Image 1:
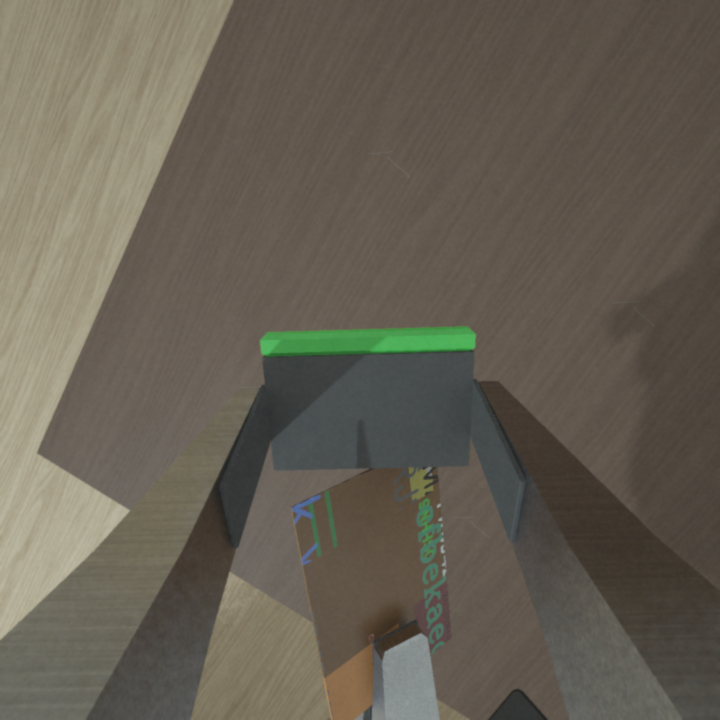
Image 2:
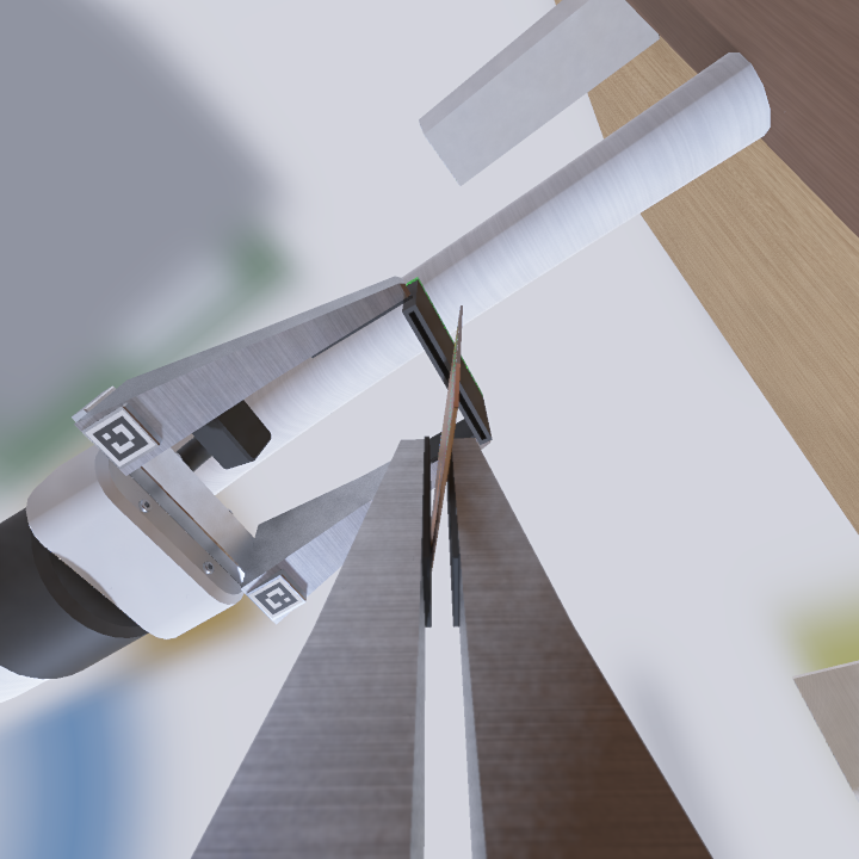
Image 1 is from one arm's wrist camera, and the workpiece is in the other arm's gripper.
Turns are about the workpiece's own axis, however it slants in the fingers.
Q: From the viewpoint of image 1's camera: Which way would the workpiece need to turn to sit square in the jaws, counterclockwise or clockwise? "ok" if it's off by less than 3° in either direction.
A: Clockwise
